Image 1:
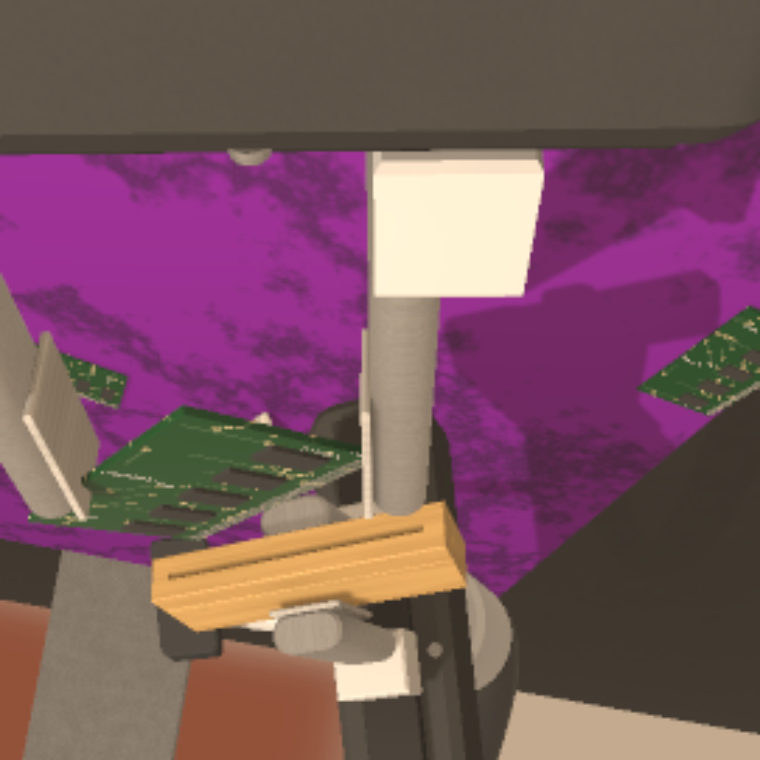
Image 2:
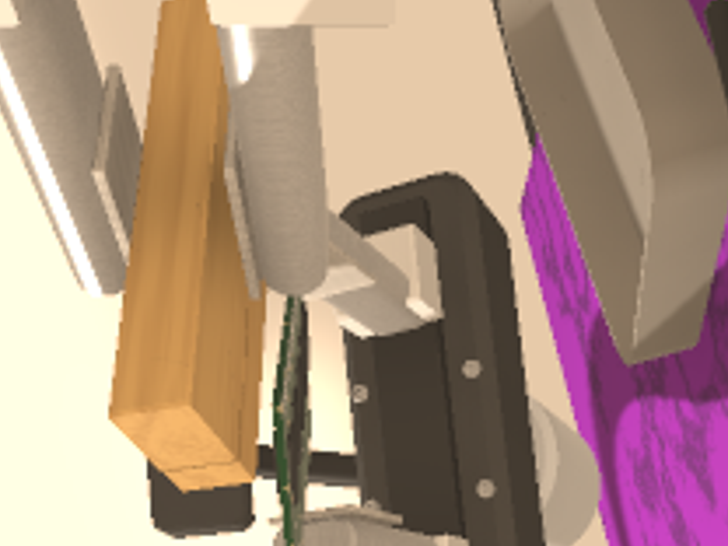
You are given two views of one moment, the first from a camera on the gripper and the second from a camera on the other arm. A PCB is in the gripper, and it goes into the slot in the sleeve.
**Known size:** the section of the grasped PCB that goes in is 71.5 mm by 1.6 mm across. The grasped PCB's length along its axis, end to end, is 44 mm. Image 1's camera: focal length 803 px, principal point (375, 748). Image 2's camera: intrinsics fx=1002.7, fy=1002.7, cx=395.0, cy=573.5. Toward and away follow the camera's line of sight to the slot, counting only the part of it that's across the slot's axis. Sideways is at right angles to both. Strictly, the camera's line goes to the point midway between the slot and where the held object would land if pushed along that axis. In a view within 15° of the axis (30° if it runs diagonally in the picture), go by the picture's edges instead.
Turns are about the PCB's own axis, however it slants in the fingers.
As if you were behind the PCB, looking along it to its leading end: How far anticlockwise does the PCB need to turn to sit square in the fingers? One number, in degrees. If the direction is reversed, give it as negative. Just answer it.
-6
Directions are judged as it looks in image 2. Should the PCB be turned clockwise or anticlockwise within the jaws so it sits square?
Anticlockwise
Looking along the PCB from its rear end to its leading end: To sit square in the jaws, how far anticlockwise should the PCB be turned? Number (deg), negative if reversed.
-6
